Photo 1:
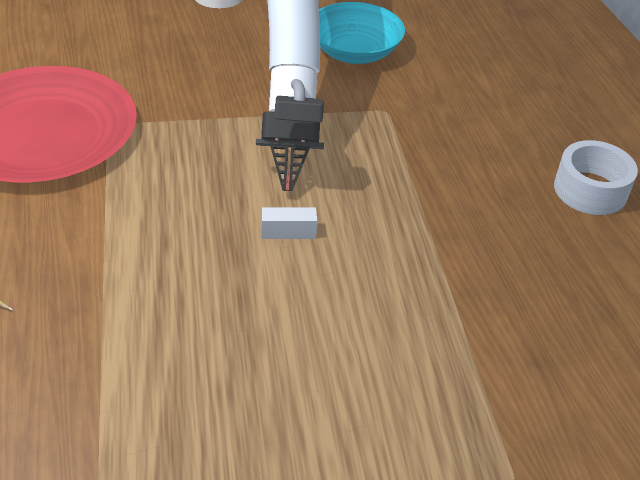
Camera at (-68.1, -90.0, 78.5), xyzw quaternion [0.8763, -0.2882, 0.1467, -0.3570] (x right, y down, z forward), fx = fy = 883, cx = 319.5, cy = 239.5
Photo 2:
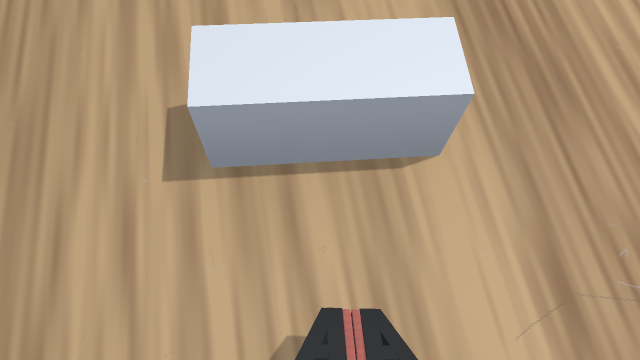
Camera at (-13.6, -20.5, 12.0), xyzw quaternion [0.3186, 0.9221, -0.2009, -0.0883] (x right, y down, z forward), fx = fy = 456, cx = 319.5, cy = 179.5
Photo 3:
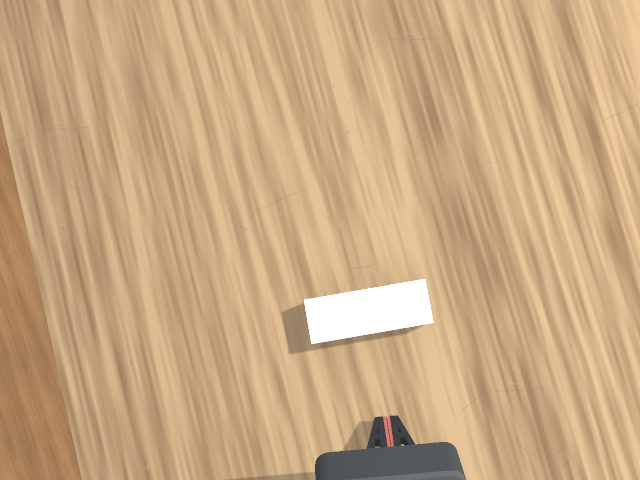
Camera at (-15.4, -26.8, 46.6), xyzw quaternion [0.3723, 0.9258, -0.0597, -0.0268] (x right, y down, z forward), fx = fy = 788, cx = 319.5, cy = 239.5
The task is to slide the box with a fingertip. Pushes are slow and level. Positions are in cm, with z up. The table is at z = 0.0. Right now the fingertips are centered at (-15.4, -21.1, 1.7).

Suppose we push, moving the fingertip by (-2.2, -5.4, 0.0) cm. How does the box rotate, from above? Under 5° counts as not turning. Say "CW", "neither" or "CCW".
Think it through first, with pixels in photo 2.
The push goes from (350, 318) to (282, 103).
In photo 2, it goes mostly up.
The center of mass is at (326, 96).
The push's line passes left of the center of mass.
Pushing up, left of the center of mass, turns it clockwise.
Answer: CW
